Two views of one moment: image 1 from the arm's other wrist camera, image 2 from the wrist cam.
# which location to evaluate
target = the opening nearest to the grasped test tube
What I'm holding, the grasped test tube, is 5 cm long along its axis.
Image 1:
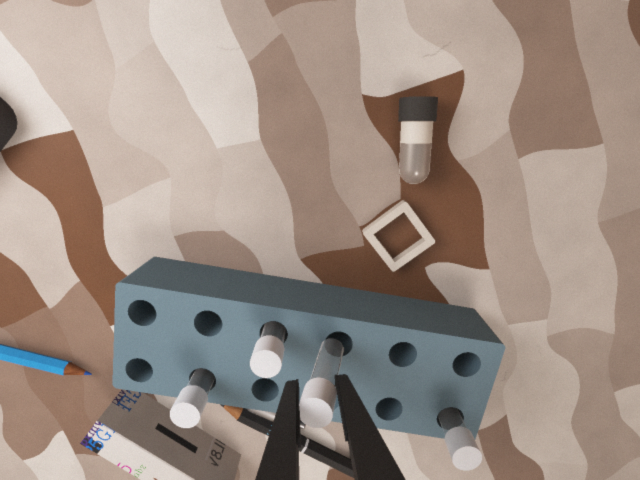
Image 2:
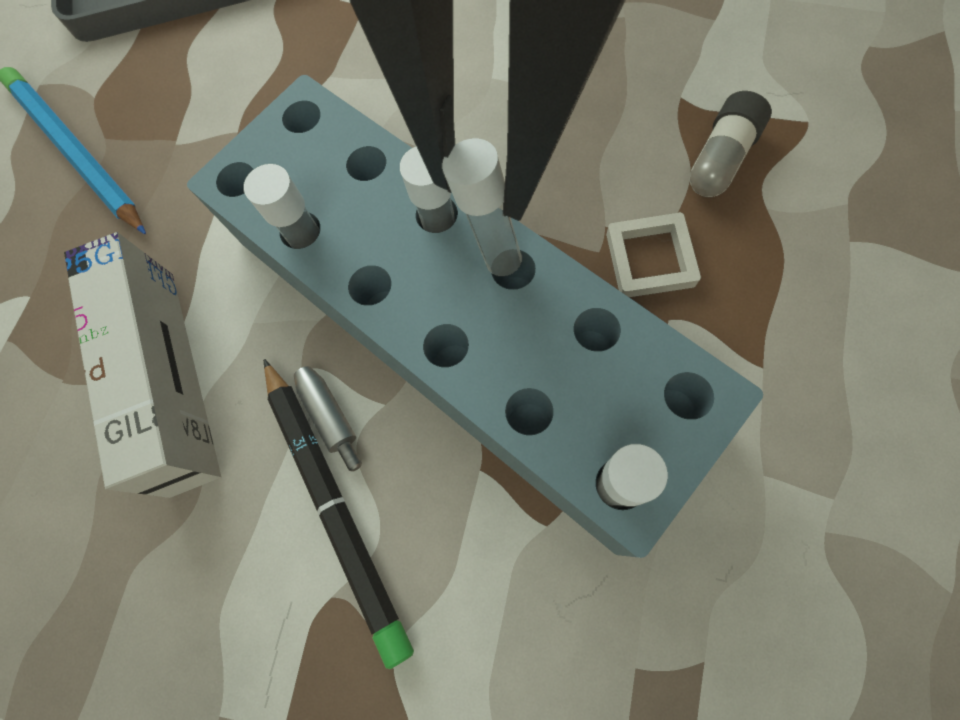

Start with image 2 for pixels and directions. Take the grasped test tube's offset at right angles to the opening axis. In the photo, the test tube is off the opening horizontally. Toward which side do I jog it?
The right side

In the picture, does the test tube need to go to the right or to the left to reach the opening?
It needs to go to the right.

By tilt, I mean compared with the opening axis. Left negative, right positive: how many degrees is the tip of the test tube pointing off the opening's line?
8°

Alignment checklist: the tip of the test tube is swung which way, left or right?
right

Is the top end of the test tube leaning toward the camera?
No

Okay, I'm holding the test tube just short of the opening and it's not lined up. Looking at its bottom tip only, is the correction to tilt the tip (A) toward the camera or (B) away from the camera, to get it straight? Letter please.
B

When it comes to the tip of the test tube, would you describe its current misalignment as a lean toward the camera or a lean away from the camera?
Toward

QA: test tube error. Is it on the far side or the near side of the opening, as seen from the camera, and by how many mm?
Far side, 2 mm

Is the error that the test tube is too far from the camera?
Yes
